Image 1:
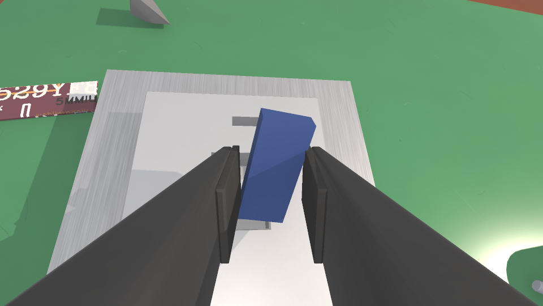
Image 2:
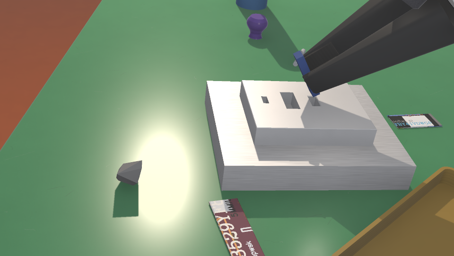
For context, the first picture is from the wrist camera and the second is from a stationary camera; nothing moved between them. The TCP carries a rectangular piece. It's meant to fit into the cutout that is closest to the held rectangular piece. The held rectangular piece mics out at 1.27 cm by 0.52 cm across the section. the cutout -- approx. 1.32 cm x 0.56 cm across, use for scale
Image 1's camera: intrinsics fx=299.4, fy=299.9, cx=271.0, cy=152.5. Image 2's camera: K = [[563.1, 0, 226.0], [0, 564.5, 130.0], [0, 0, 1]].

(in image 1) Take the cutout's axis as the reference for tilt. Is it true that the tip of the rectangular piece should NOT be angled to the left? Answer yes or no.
yes
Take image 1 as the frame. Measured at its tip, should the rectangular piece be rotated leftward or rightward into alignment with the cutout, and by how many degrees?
Rightward, 3°
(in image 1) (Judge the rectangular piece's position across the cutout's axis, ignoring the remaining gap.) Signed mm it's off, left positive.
-3.4 mm
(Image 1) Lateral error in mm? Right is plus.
3.4 mm
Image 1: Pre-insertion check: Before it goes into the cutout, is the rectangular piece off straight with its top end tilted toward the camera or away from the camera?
Its top end is tilted 32° away from the camera.
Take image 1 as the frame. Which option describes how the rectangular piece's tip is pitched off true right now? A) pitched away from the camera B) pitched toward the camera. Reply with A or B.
B
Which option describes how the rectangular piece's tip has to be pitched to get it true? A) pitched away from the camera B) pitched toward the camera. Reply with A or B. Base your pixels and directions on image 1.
A
